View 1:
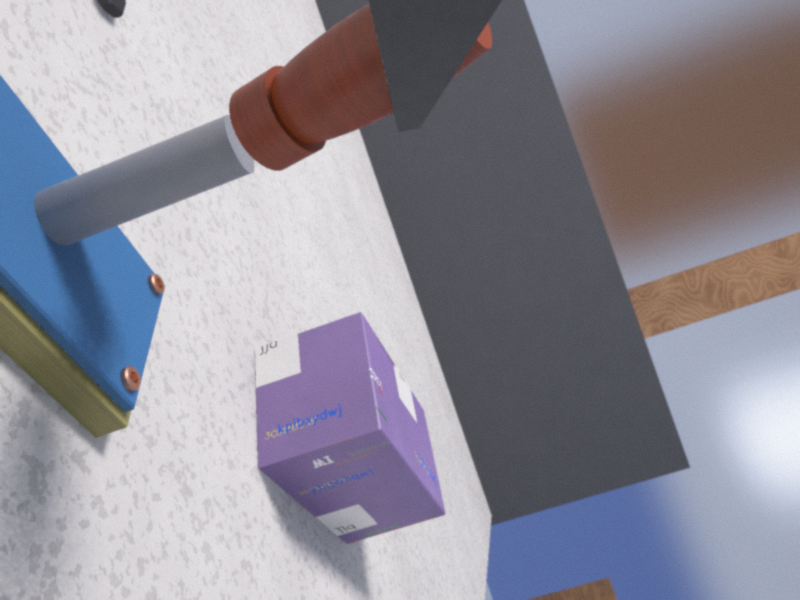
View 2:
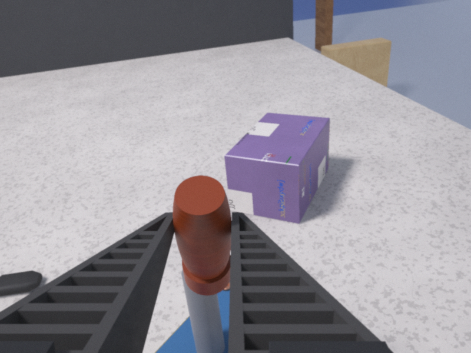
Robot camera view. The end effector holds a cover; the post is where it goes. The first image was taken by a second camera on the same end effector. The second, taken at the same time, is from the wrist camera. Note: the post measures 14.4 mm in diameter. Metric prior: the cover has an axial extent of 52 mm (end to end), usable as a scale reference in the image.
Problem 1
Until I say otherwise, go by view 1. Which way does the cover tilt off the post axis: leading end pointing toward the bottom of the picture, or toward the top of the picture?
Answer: down
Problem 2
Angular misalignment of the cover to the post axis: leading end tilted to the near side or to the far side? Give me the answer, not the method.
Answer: far side
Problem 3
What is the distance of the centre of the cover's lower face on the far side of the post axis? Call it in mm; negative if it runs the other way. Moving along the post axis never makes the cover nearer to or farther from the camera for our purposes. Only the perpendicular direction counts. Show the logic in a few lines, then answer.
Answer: View 1: leading end at (261, 130), post at (240, 144)
View 2: leading end at (207, 273), post at (197, 271)
Let g be the gap along the axis, d the offset away from view 1's camera, and s the offset downward in view 1
s ≈ -1.1 mm
In view 1 it looks 5.3 mm out along the axis: 0.96 g + 0.27 d = 5.3
In view 2 it looks -1.5 mm out along the axis: 0.75 g + 0.62 d + 0.25 s = -1.5
Solving: g = 9.2 mm, d = -13.1 mm
So: -13.1
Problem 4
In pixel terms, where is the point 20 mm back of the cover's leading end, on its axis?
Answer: (333, 87)
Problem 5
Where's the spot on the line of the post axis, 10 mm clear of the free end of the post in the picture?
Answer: (278, 128)
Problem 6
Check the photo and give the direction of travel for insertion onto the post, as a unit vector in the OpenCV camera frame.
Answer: [-0.93, 0.33, 0.15]
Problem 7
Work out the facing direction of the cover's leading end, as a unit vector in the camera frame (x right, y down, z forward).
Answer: [-0.82, 0.30, 0.48]
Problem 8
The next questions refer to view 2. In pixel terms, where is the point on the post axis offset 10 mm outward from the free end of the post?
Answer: (194, 254)
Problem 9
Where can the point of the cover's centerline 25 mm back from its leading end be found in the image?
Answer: (204, 240)
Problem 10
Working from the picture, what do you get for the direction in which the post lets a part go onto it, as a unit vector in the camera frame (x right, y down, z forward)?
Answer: [0.08, 0.86, 0.50]
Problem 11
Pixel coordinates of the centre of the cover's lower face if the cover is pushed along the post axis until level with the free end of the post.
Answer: (210, 290)
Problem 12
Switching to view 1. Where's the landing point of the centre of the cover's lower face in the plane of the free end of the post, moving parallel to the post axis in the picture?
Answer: (222, 145)
